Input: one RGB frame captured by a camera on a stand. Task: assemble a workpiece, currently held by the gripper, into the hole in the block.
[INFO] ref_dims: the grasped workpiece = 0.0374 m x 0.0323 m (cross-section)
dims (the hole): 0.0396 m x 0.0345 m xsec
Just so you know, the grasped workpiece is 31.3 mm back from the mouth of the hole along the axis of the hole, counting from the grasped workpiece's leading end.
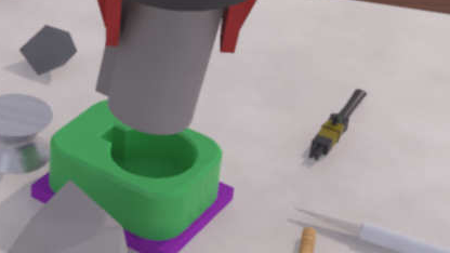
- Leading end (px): (150, 108)
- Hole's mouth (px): (152, 150)
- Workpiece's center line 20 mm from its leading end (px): (161, 63)
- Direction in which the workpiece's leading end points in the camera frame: [-0.14, 0.83, 0.55]
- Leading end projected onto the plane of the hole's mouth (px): (144, 175)
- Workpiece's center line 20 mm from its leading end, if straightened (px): (154, 62)
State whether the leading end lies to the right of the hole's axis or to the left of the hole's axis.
Left
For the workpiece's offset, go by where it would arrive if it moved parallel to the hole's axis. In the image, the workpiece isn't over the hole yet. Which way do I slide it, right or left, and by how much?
Right, 2.4 mm
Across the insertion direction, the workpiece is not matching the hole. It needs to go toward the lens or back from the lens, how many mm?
Back from the lens, 16.9 mm.
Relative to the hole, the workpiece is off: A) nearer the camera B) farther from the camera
A
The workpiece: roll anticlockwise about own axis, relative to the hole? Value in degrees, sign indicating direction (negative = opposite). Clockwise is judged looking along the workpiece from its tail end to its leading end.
8
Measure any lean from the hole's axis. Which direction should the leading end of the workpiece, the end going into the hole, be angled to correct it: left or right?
right
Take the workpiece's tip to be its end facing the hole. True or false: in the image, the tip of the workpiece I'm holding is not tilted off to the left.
False
